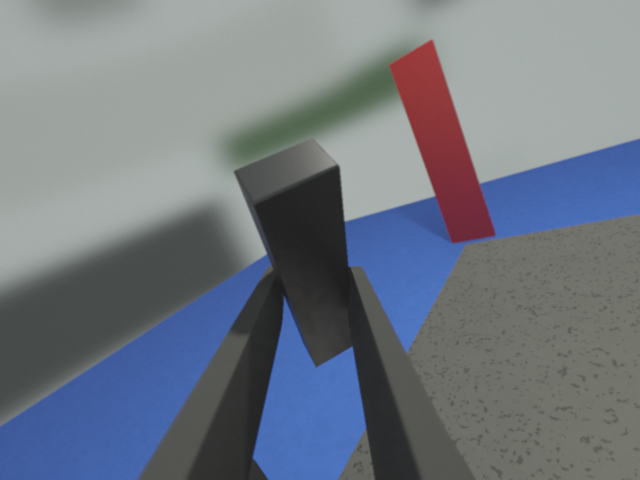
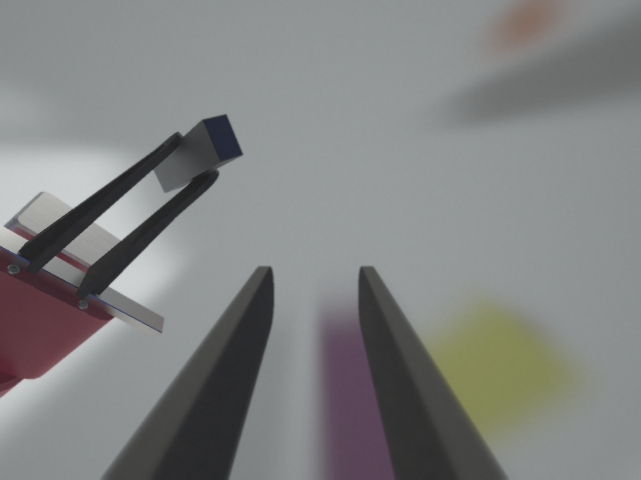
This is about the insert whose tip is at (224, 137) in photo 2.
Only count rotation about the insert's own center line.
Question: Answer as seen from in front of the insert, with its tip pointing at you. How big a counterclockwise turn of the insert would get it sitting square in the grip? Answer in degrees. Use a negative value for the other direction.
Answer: +28
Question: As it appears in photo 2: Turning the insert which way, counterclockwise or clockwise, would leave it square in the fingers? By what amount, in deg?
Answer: counterclockwise, 28 degrees
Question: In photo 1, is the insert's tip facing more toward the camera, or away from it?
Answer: away
